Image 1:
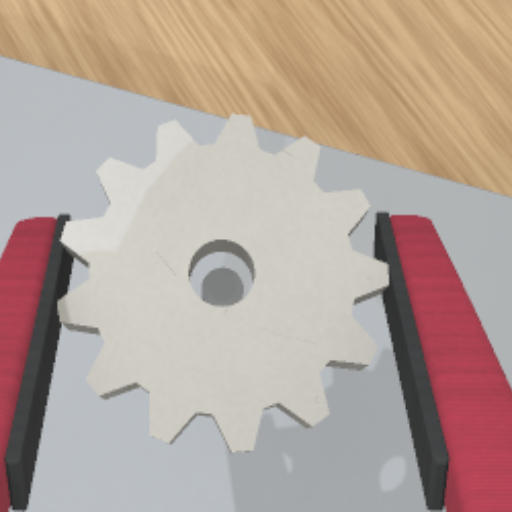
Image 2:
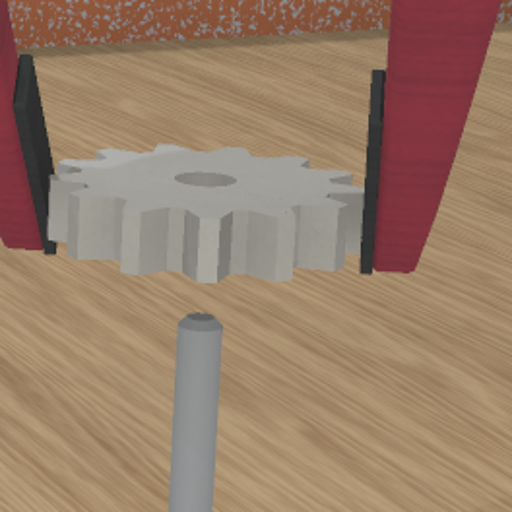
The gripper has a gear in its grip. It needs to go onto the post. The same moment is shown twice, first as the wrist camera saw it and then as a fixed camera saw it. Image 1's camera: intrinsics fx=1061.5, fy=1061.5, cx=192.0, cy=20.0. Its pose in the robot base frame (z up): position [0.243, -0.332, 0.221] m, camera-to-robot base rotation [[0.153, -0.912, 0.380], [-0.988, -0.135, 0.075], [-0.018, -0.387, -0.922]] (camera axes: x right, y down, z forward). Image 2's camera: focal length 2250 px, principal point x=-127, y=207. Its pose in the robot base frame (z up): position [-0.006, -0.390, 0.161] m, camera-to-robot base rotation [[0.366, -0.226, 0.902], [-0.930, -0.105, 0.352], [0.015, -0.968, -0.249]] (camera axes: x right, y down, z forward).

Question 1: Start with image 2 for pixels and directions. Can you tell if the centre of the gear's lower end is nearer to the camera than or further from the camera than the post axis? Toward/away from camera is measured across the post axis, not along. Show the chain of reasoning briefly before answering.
Bottom at x=202, y=239, post at x=200, y=316
Gap along the axis ≈ 10.4 mm
Pushed straight on, it lands at x=198, y=318
Its miss has a component of 2.3 px nearer to the camera
Scale that way ≈ 2.28 px/mm
Offset = 2.3 / 2.28 = 1.0 mm
=> Nearer

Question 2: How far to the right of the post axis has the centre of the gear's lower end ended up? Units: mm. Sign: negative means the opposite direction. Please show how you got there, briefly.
Bottom at x=202, y=239, post at x=200, y=316
Gap along the axis ≈ 10.4 mm
Pushed straight on, it lands at x=198, y=318
Its miss has a component of 2.5 px to the left
Scale that way ≈ 7.93 px/mm
Offset = 2.5 / 7.93 = 0.3 mm
=> -0.3
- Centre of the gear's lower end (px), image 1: x=221, y=283
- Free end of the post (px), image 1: x=222, y=287
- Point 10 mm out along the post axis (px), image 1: x=223, y=275
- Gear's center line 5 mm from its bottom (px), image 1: x=221, y=276
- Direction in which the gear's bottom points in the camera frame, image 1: [0.02, 0.39, 0.92]
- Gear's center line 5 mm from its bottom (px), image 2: x=204, y=201
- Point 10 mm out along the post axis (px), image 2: x=204, y=241
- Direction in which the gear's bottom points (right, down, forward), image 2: [-0.01, 0.97, 0.25]
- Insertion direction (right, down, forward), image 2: [-0.01, 0.97, 0.25]
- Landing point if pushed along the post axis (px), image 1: x=220, y=295
